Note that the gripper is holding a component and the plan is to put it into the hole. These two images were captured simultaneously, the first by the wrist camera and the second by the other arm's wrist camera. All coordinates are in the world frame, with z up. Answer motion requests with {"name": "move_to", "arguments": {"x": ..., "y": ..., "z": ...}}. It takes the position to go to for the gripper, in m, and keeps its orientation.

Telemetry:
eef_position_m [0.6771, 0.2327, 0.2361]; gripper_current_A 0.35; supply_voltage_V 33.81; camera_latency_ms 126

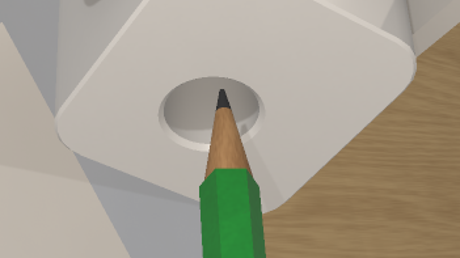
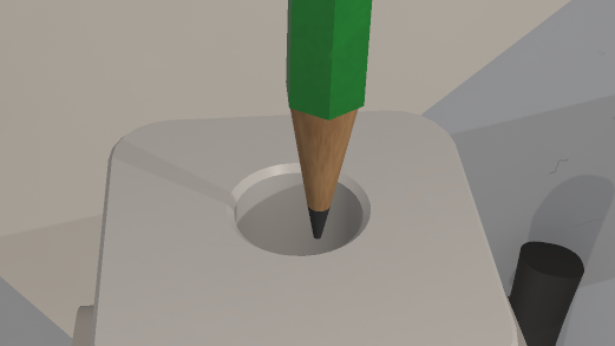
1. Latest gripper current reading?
0.35 A
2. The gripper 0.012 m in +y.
{"name": "move_to", "arguments": {"x": 0.6771, "y": 0.2447, "z": 0.2361}}
